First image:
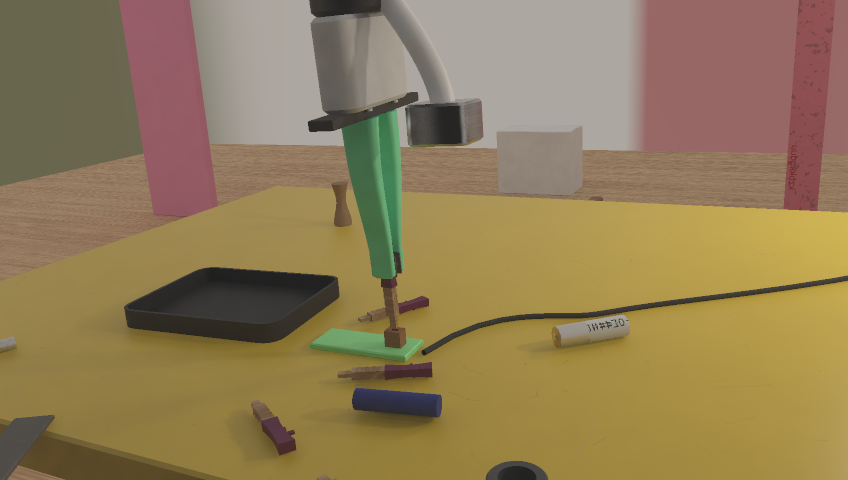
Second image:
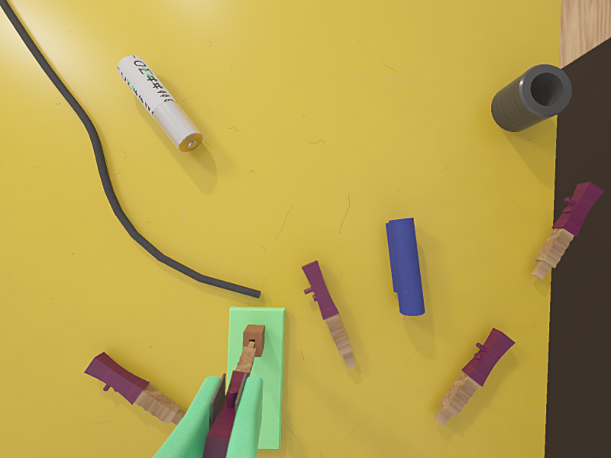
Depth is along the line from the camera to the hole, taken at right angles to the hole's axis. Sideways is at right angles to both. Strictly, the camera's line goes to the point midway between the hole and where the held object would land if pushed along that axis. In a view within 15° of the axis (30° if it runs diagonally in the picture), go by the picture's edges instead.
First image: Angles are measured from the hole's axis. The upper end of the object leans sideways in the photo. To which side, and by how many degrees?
Left, 3°

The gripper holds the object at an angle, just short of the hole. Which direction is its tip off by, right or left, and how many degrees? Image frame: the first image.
Right, 3 degrees

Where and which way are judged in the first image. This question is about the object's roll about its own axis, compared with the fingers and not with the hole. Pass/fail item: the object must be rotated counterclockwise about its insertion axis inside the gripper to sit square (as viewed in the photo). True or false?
True

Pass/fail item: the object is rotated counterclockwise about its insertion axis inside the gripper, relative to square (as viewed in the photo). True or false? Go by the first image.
False

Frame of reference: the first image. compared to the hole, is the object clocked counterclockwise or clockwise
clockwise
